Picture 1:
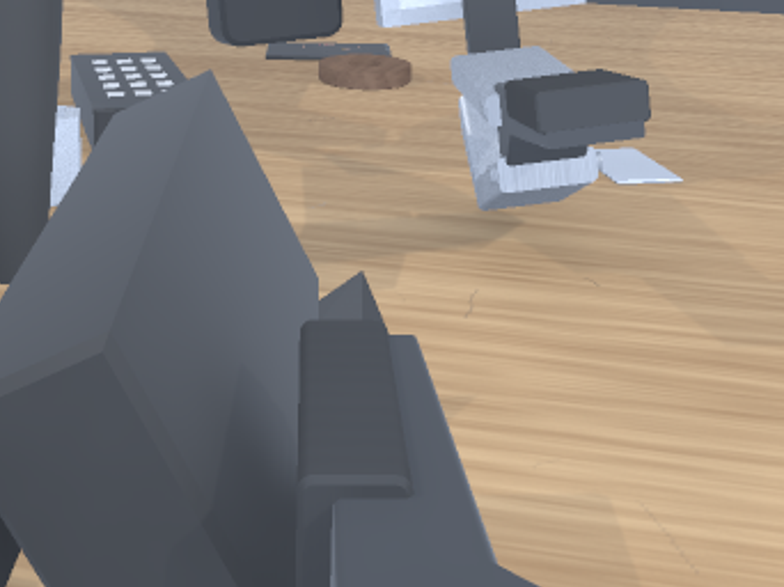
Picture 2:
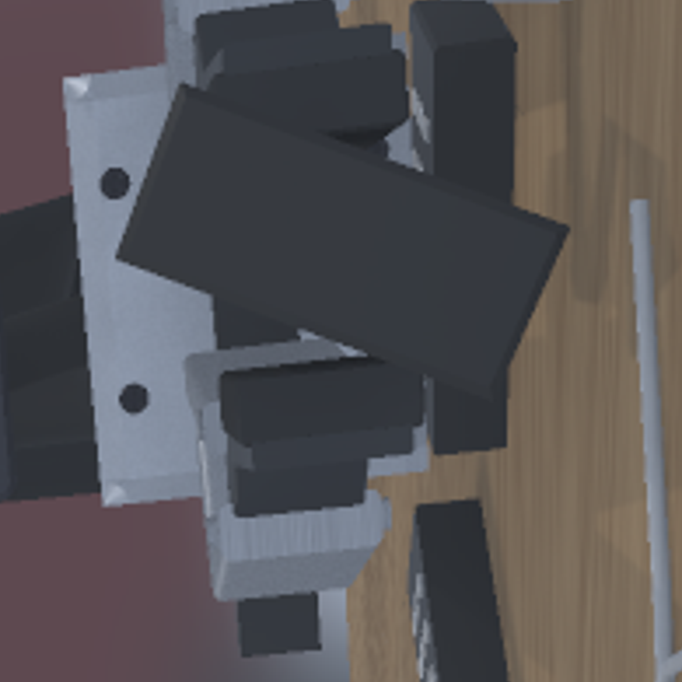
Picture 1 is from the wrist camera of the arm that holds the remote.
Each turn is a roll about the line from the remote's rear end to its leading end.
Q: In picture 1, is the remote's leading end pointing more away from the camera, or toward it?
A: Away
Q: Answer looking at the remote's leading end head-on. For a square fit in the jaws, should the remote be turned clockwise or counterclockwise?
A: Counterclockwise
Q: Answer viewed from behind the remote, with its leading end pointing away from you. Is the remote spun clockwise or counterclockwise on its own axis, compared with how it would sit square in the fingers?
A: Counterclockwise
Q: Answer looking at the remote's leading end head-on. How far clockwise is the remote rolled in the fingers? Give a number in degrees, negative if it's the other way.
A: 27
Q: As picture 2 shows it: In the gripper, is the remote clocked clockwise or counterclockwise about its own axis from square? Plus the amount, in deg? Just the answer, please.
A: 27° clockwise
